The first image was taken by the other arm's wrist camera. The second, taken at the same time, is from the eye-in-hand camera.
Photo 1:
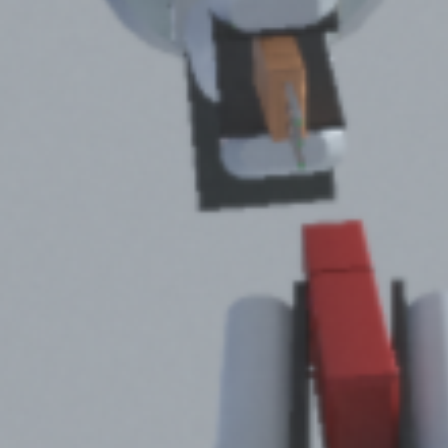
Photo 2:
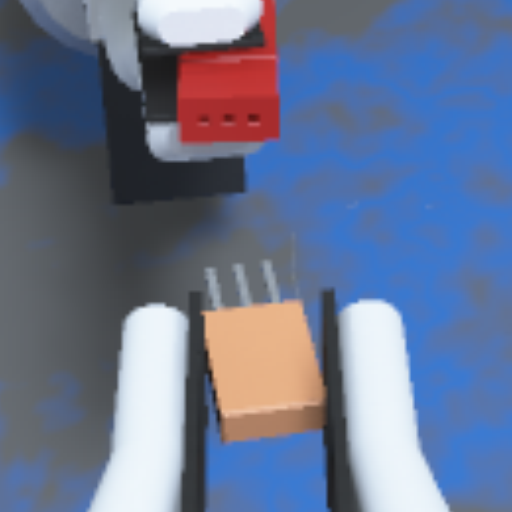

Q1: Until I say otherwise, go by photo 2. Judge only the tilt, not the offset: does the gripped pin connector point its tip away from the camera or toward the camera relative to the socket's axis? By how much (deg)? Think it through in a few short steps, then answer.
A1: If it were straight, the gripped pin connector would be seen about 35° from end-on
It's seen about 41° from end-on
Its rear end leans 41 - 35 = 6° away from the camera, so its tip points toward the camera
So: Toward, 6 deg

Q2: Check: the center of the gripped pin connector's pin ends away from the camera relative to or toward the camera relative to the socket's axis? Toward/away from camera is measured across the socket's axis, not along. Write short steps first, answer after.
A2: Photo 2: tip at (237, 267), socket at (228, 120)
Photo 1: tip at (300, 144), socket at (333, 275)
Let g be the gap along the axis, d the offset away from photo 2's camera, and s the offset to the right in photo 2
s ≈ 0.9 mm
In photo 2 it looks 13.2 mm out along the axis: 0.5 g + 0.86 d = 13.2
In photo 1 it looks -0.9 mm across the axis (right is positive): -1.0 d + 0.08 s = -0.9
Solving: g = 24.7 mm, d = 1.0 mm
So: Away
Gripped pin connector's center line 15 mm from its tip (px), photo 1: (275, 65)
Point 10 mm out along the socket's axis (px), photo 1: (323, 220)
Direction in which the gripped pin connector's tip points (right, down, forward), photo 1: [0.19, 0.53, -0.83]
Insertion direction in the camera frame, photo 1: [0.10, 0.40, -0.91]
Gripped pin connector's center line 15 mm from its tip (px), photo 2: (265, 384)
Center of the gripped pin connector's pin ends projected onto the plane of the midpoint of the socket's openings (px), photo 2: (237, 127)
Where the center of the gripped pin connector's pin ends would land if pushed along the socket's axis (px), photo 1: (321, 267)
